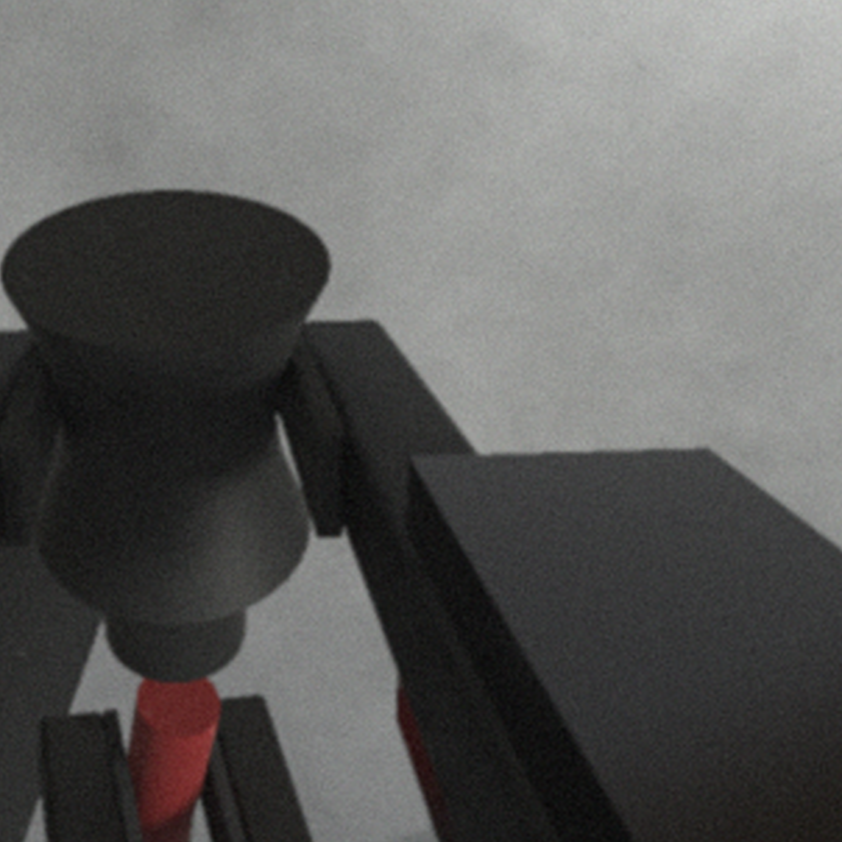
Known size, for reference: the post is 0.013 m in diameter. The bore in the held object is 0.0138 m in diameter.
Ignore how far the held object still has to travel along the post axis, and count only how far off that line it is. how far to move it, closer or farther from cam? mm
farther, 1.7 mm
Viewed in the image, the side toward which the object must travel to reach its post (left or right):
Right
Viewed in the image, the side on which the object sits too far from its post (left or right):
Left
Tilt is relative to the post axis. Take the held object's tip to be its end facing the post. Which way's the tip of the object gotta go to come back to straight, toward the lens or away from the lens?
Toward
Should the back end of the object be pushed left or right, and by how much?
Right, 8.3°
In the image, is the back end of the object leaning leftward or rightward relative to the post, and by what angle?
Leftward, 8.3°
